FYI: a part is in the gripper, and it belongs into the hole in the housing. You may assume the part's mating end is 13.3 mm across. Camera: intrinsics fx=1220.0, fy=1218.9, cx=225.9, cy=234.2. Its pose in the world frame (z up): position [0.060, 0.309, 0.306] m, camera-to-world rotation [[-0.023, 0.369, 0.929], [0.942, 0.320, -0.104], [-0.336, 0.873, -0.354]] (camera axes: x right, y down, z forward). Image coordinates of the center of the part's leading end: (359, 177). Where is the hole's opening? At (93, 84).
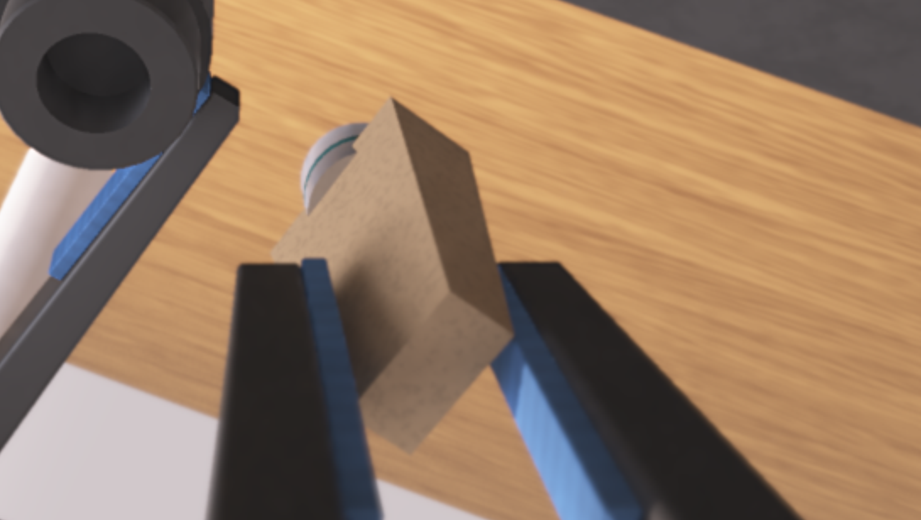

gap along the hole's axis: 11.4 mm
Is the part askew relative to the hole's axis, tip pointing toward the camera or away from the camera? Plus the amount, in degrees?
away, 16.3 degrees
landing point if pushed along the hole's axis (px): (351, 125)
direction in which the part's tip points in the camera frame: [0.00, -0.34, 0.94]
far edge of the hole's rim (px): (96, 133)
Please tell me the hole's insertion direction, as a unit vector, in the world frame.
[0.53, -0.27, -0.80]
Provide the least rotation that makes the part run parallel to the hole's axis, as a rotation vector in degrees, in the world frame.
[0, 16, -5]
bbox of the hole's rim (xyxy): [36, 32, 150, 133]
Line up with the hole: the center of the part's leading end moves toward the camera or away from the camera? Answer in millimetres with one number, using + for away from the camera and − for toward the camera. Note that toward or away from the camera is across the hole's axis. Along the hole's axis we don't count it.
-4.9
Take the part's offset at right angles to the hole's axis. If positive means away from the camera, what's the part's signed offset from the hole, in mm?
+4.9 mm
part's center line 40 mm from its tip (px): (410, 321)
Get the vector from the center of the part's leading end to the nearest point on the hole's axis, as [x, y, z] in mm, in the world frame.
[-3.8, -30.2, 7.5]
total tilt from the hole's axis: 16.3 degrees
